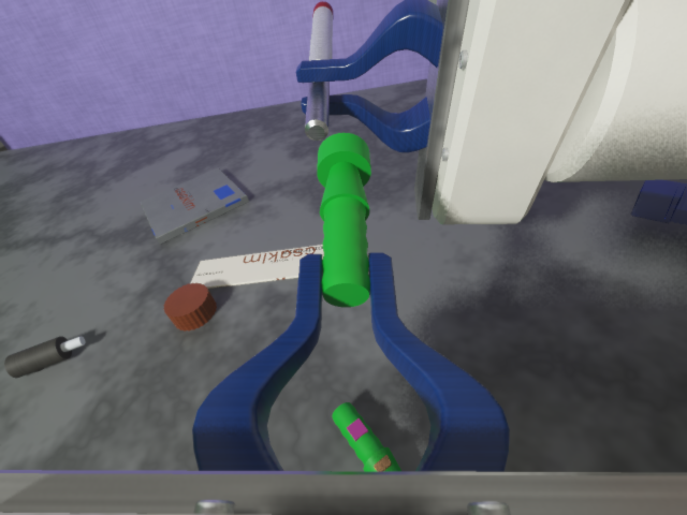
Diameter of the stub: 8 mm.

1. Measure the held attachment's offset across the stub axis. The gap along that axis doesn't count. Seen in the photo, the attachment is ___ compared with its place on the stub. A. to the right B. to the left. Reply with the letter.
A

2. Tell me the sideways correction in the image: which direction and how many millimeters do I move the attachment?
Left, 9.0 mm

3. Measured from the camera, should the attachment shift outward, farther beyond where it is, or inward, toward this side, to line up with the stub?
Inward

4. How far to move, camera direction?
2.0 mm toward the camera.

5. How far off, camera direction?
2.0 mm too far from the camera.
